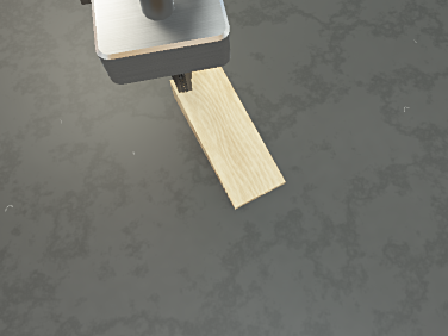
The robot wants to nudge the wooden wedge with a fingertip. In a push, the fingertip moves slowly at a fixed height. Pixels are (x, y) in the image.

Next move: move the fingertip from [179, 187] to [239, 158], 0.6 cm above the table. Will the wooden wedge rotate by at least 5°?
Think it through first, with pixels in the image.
In the image, it goes mostly right.
The center of mass is at [217, 118].
The push's line passes below the center of mass.
Pushing right, below the center of mass, turns it counterclockwise.
Answer: Yes
